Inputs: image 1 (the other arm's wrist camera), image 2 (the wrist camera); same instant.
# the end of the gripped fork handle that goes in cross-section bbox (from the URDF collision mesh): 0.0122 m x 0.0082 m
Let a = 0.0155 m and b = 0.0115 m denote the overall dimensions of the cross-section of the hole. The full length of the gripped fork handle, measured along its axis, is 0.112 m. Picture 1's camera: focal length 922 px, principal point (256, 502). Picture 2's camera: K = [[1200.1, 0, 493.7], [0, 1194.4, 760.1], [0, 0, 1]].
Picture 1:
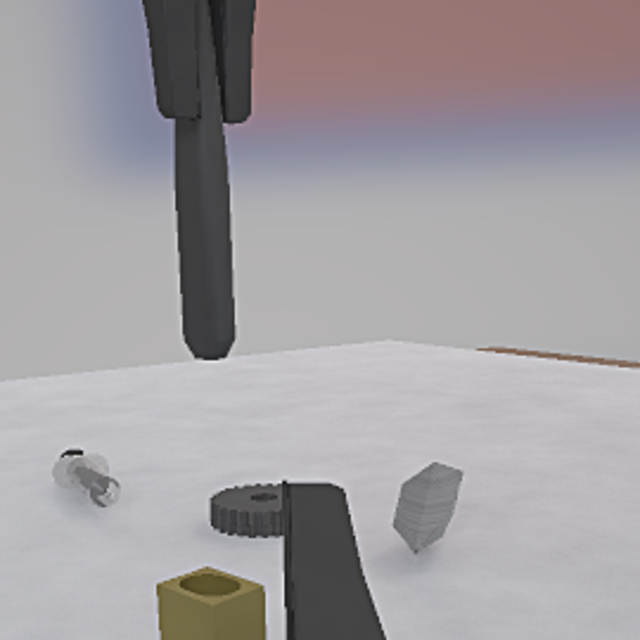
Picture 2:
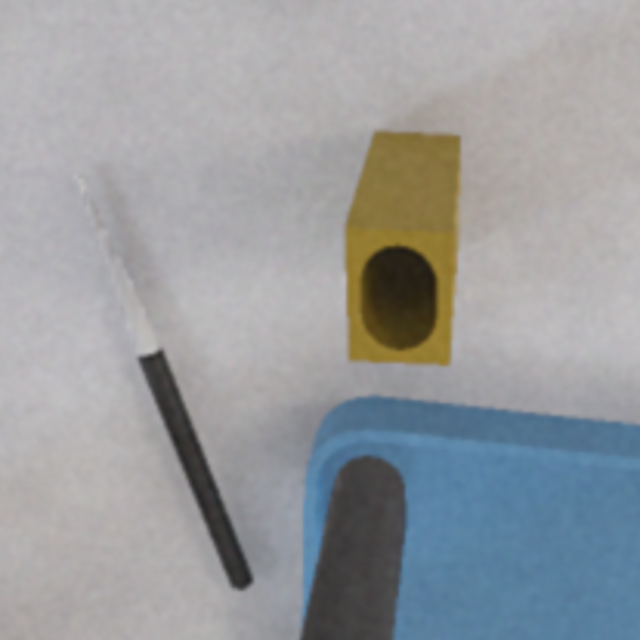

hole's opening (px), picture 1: (209, 584)
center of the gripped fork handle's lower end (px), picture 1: (210, 358)
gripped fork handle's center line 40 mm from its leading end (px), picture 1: (200, 155)
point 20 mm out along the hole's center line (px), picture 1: (205, 500)
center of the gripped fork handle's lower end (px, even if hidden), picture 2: (373, 487)
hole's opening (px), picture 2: (399, 299)
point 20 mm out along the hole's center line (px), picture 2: (390, 351)
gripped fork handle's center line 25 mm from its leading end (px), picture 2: (354, 603)
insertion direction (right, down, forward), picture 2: [0.00, -0.65, 0.76]
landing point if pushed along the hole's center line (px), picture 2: (399, 326)
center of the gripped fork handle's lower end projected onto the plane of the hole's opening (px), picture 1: (221, 588)
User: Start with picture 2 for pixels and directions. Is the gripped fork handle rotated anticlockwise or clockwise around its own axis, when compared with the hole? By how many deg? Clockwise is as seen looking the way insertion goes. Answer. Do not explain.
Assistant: anticlockwise, 2.6°
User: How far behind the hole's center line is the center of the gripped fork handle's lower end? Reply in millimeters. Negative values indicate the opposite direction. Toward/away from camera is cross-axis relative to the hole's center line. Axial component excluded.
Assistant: 4
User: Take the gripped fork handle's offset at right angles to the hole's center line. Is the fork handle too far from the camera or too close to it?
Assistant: Too far from the camera, by 4 mm.
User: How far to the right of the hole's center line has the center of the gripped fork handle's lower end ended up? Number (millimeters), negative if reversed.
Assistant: 1
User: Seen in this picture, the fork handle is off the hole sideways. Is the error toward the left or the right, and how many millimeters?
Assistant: Toward the right, 1 mm
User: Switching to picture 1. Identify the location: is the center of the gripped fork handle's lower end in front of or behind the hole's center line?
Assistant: in front
